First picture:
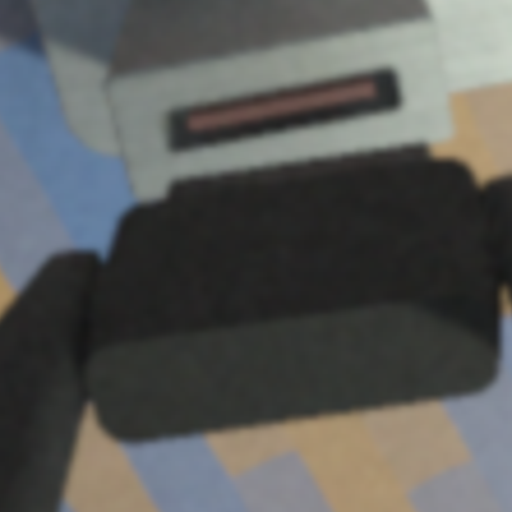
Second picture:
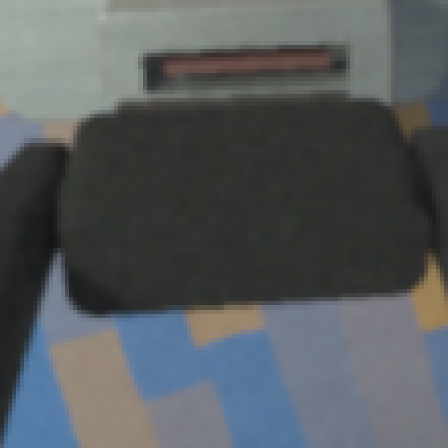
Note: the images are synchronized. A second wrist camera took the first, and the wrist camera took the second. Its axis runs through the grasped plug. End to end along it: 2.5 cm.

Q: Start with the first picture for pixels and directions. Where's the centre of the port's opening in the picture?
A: x=281, y=110

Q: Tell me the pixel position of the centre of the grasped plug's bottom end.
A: x=302, y=180

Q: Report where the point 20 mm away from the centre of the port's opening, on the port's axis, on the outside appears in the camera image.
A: x=284, y=226

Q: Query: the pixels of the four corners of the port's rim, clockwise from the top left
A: x=157, y=111, x=396, y=65, x=404, y=109, x=168, y=155

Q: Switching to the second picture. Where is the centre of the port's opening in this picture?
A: x=248, y=67

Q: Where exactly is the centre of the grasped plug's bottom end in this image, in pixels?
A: x=234, y=113

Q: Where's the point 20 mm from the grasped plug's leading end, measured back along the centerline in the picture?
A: x=246, y=225

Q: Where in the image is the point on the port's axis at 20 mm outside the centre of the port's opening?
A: x=251, y=148

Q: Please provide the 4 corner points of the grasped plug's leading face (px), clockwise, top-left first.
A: x=114, y=99, x=350, y=87, x=350, y=127, x=116, y=140

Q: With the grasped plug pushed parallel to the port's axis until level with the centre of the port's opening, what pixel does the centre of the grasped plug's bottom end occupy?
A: x=234, y=65

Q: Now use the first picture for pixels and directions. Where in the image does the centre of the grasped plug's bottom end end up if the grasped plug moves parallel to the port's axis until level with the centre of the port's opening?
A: x=298, y=110
